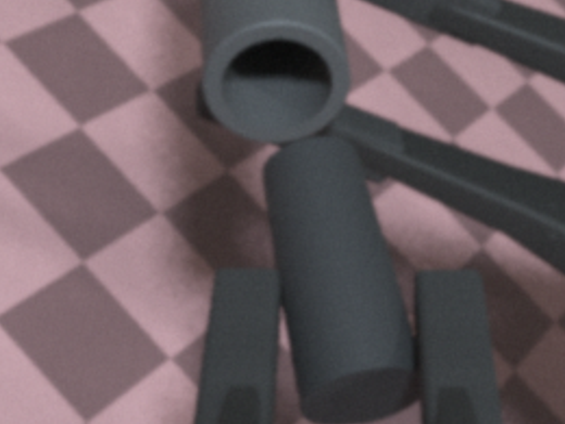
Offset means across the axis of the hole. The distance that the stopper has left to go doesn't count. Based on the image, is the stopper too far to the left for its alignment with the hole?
No
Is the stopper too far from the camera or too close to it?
Too far from the camera, by 3.7 mm.
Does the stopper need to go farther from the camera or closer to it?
Closer to the camera, by 3.7 mm.
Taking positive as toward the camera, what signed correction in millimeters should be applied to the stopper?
+3.7 mm
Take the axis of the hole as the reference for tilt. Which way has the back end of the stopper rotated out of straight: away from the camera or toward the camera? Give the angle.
Away from the camera, 18°
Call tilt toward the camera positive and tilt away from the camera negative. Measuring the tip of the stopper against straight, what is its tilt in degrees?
+18°
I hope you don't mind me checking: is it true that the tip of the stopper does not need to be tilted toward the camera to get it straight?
Yes
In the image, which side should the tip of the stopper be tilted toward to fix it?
Right
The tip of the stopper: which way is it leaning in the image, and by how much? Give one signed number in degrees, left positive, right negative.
5°
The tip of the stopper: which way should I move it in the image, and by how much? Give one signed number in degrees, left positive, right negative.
-5°
